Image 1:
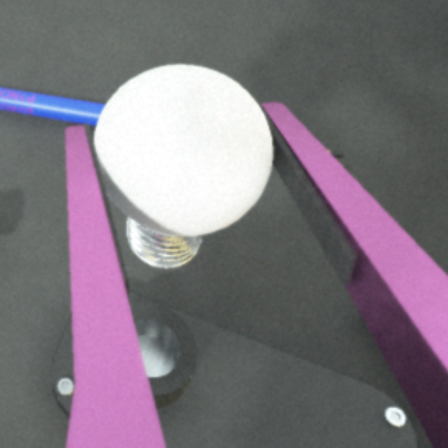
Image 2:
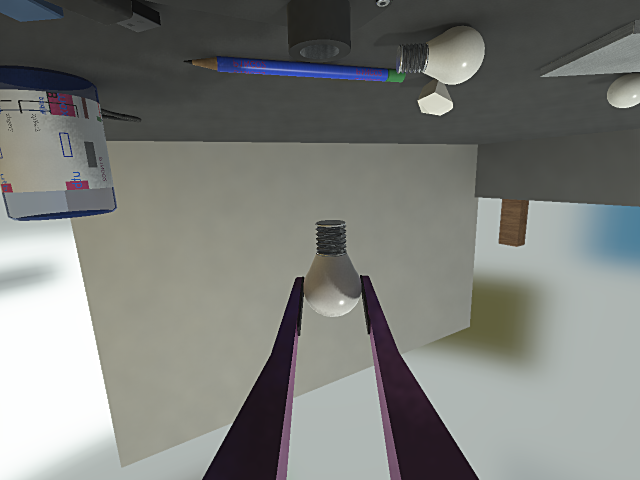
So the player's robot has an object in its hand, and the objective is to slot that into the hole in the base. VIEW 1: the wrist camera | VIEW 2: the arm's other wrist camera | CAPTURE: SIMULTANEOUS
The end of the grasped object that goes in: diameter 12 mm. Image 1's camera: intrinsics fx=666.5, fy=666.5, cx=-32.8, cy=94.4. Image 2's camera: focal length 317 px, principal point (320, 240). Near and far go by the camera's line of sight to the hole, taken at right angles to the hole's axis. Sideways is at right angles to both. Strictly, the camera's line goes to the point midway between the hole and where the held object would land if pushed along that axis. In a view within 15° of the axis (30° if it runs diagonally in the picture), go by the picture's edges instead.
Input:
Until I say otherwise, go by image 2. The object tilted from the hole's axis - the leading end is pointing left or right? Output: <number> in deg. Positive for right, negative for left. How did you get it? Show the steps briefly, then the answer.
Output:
Leading end at (330, 222)
30 mm back along its center line: (332, 296)
If it were straight, that would be at (333, 296)
The difference has a component of 0.4 px left
At about 2.51 px/mm, that's 0.4 / 2.51 = 0.2 mm
Its tail end leans asin(0.2 / 30) = 0° that way
So: 0
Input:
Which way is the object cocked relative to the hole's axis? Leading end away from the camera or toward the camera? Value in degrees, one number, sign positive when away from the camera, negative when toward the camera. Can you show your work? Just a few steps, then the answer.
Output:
If it were straight, the object would be seen about 99° from end-on
It's seen about 100° from end-on
Its tail end leans 100 - 99 = 1° away from the camera, so its leading end points toward the camera
So: -1
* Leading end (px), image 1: (162, 236)
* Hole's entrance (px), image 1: (150, 347)
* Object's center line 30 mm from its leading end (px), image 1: (182, 133)
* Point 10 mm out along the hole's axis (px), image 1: (153, 332)
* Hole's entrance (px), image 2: (319, 52)
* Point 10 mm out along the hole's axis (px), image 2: (320, 83)
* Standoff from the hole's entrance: 58.5 mm
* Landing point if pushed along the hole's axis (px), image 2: (325, 51)
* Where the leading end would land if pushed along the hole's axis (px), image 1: (141, 347)
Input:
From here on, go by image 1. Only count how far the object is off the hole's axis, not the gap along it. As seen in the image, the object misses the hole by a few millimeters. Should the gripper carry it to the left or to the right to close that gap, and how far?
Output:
To the right, 1.8 mm
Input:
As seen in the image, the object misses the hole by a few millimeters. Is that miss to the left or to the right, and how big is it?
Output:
To the left, 1.8 mm
